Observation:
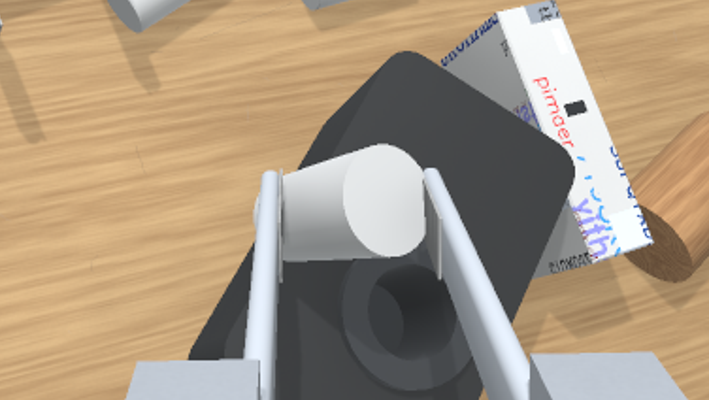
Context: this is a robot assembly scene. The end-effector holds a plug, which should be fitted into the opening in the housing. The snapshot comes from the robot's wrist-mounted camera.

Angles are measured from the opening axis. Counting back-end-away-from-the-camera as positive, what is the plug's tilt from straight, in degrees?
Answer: 16 degrees
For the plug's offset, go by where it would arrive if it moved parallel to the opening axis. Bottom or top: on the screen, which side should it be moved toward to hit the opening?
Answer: bottom
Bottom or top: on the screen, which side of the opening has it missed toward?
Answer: top
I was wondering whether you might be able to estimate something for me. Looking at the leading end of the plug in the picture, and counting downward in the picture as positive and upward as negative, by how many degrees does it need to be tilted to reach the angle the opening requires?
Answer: +10°
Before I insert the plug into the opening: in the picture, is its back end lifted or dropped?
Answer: Dropped
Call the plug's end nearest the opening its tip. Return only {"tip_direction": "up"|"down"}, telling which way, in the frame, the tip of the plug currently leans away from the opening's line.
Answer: {"tip_direction": "up"}
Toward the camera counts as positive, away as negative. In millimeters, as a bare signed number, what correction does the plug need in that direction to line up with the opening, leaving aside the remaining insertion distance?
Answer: -19
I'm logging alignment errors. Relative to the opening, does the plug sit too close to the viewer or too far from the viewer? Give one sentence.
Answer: It sits too close to the viewer.
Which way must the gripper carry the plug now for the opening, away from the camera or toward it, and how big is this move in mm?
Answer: Away from the camera, 19 mm.
